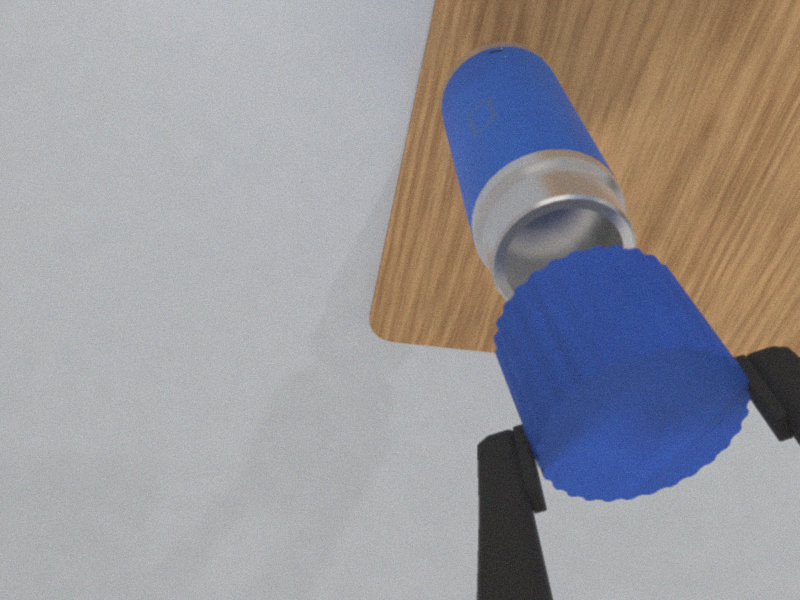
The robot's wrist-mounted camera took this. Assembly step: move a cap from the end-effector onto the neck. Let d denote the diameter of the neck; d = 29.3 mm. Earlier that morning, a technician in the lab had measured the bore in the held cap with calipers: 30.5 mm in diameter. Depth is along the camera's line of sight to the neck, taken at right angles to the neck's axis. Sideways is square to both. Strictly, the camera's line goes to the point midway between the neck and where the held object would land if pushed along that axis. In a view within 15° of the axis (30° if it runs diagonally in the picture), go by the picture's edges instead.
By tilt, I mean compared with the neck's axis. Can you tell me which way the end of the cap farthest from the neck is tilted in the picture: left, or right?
Right
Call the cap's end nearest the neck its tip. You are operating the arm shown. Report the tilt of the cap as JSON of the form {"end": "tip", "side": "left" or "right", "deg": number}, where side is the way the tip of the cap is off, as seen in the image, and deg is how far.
{"end": "tip", "side": "left", "deg": 5}
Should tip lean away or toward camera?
away
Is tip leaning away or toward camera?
toward
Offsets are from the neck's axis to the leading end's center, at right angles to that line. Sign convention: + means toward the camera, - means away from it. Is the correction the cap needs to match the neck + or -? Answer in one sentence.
The correction is +.
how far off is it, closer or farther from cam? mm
farther, 1 mm
